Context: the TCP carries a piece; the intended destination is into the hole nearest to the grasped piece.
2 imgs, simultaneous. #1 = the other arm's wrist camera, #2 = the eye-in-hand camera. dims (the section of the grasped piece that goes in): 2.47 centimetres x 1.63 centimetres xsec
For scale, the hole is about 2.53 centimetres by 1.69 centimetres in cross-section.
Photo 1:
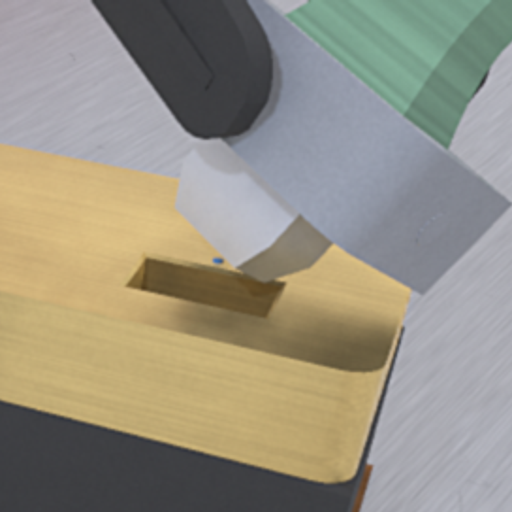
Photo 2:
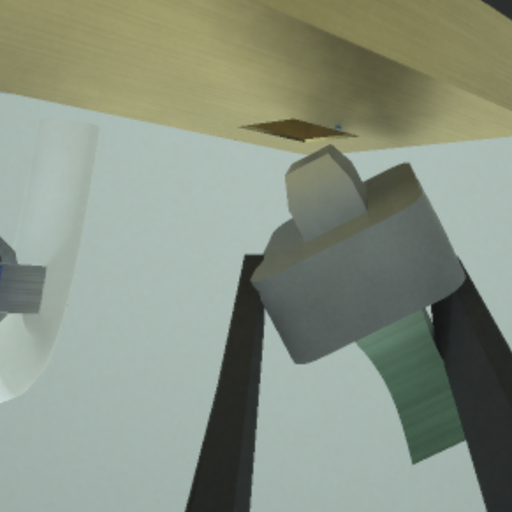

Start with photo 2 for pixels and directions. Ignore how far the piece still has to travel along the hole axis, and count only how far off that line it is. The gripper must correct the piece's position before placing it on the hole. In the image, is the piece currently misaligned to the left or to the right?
To the right
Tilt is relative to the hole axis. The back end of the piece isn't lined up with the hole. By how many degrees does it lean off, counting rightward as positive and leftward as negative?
+29°
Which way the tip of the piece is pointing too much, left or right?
It points too much to the left.
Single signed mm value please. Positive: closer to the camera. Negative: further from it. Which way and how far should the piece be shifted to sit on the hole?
-1
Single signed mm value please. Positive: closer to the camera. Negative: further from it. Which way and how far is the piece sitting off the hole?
1
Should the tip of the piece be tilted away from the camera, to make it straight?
Yes
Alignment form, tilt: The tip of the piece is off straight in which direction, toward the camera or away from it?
The tip is off straight by 15° toward the camera.
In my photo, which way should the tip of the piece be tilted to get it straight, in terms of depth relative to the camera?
Away from the camera
